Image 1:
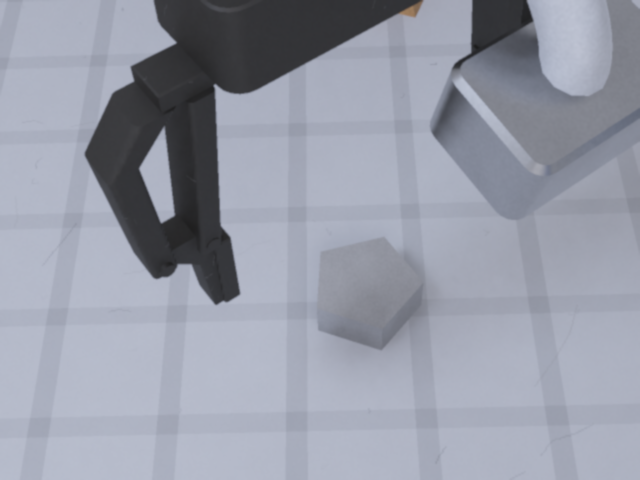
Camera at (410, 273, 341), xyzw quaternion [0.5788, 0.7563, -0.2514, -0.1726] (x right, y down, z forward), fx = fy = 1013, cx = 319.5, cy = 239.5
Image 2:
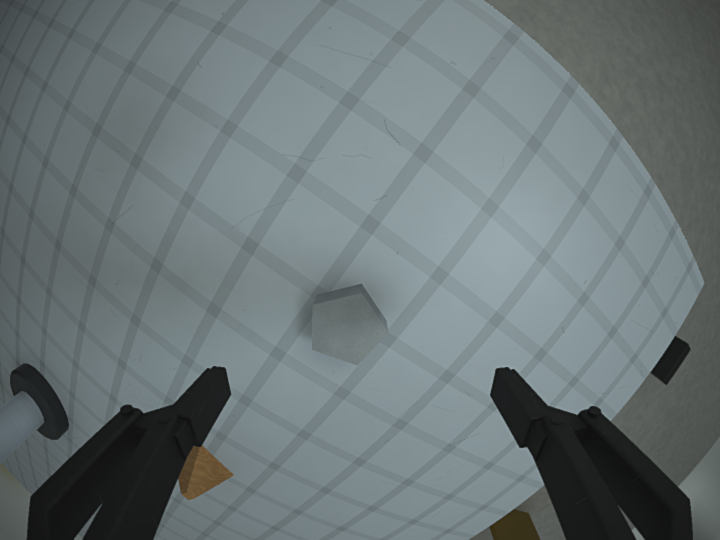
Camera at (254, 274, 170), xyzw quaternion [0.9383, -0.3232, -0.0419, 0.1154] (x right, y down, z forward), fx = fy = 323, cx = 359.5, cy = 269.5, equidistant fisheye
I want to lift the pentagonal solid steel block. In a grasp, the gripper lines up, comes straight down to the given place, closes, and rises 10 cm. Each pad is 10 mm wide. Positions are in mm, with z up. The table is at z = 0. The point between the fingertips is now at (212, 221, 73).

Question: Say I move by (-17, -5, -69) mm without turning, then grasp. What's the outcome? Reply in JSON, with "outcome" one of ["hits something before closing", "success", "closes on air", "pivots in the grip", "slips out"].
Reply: {"outcome": "success"}

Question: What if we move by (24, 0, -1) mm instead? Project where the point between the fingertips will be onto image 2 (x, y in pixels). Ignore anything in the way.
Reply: (416, 350)

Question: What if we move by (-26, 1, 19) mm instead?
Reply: (297, 453)

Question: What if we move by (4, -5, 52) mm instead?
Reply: (387, 511)

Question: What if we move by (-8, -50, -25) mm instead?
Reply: (409, 430)

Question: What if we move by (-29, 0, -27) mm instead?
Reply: (310, 385)

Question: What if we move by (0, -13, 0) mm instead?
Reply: (381, 409)

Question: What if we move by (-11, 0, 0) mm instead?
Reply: (337, 402)
